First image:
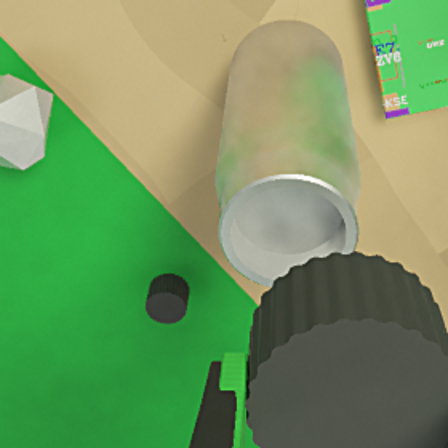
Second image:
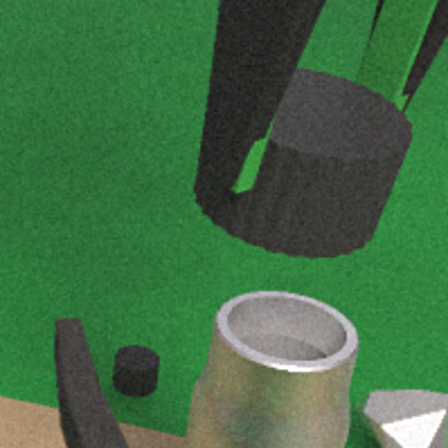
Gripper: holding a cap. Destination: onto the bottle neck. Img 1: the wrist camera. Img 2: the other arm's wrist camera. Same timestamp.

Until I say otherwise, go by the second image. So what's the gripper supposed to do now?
Tilt the cap's back end 6° left and 4° to the far side, pivoting on its leading end. Move the cap 6.6 mm right and 11.2 mm to the far side. Then push it straight on.

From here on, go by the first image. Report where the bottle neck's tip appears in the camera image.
(288, 236)

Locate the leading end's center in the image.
(346, 335)

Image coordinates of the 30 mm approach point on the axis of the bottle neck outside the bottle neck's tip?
(289, 307)

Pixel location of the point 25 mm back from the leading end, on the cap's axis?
(355, 407)

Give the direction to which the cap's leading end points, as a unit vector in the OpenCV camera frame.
[0.00, -0.43, 0.90]

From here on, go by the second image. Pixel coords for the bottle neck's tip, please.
(286, 327)

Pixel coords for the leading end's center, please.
(283, 204)

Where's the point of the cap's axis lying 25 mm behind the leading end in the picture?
(313, 113)

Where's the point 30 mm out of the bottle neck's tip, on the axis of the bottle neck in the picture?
(306, 229)

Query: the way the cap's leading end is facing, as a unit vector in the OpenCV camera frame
[-0.11, 0.78, 0.62]

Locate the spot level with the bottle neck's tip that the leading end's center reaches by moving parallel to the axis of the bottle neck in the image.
(257, 344)

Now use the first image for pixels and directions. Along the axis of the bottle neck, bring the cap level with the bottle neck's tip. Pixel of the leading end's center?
(335, 232)
